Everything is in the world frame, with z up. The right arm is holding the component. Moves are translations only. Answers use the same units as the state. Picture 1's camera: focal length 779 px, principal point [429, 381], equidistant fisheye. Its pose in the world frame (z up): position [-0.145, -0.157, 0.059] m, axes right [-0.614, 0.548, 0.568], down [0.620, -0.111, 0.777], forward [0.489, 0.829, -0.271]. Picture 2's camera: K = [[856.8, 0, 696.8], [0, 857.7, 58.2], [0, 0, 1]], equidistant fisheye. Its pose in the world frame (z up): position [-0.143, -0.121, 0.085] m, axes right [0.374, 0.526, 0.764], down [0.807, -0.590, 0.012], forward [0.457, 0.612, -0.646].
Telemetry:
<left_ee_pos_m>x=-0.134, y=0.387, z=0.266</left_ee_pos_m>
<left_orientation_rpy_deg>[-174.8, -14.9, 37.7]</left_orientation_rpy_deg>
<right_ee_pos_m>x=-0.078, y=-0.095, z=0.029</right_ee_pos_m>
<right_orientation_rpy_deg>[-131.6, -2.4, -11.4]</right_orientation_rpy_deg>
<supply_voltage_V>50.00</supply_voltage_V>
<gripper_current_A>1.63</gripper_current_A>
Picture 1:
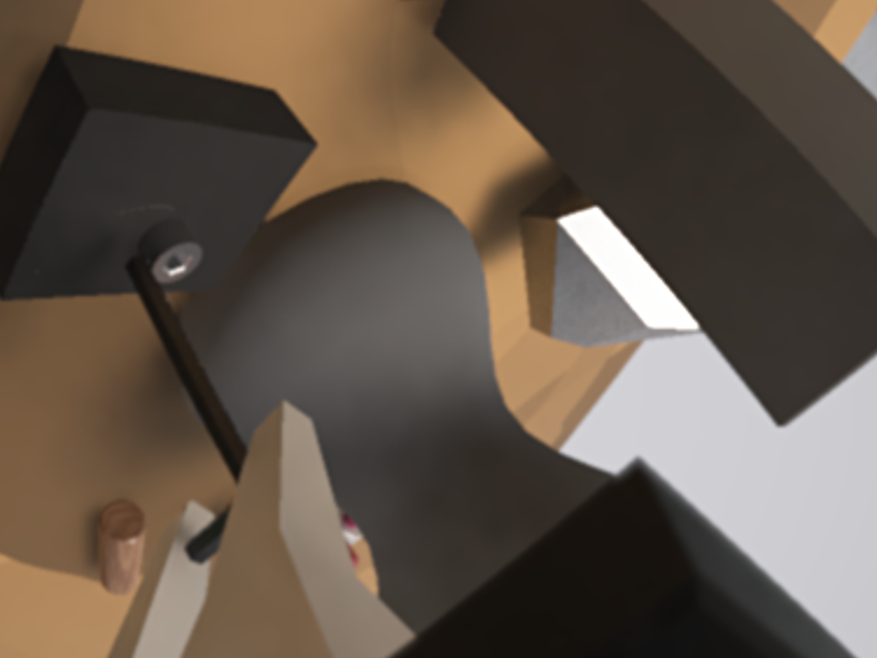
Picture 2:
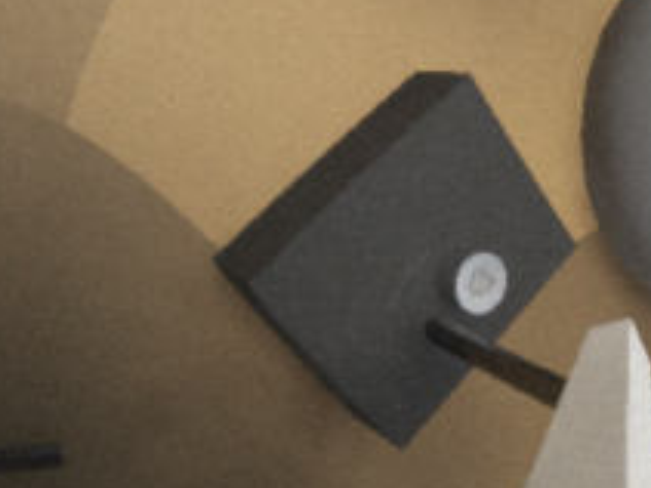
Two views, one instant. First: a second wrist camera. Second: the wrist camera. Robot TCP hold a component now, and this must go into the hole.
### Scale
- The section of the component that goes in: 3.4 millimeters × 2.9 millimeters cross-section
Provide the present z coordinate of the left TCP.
0.266

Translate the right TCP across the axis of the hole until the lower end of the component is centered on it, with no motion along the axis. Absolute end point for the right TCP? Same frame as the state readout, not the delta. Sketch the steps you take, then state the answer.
Now at x=-0.078, y=-0.095, z=0.029
Move by x=0.002, y=0.009, z=0.000
x: -0.078 + 0.002 = -0.076
y: -0.095 + 0.009 = -0.086
z: 0.029 + 0.000 = 0.029
Answer: x=-0.076, y=-0.086, z=0.029
